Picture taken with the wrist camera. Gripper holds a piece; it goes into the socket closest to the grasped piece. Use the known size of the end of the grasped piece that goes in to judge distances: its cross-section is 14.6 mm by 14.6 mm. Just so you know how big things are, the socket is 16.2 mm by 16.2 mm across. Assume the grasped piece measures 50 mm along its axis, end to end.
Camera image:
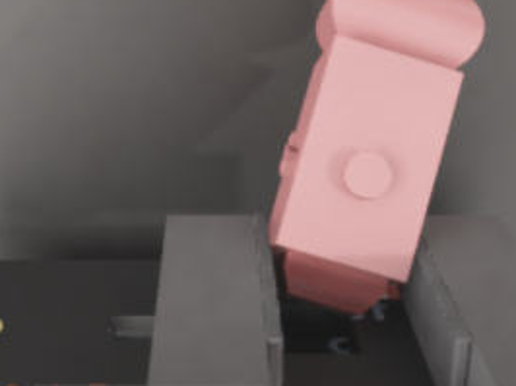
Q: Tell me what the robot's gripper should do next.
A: Swing the piece's rear end 13° left and 29° toward the camera, pivoting on its tip. Move the piece 2.7 mm left. Then push it straight in.

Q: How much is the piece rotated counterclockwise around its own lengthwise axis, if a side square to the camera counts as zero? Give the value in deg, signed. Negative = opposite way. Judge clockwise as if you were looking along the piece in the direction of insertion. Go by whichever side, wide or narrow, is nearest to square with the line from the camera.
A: 9

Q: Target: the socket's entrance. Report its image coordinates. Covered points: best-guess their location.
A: (299, 328)

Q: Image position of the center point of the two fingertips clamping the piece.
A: (330, 244)

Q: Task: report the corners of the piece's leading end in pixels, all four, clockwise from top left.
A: (278, 295), (288, 293), (361, 314), (346, 315)

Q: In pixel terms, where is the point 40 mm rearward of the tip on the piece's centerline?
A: (391, 46)

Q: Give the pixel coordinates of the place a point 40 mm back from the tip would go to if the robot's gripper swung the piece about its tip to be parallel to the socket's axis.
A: (330, 28)

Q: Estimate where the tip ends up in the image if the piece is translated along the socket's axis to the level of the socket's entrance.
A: (317, 329)
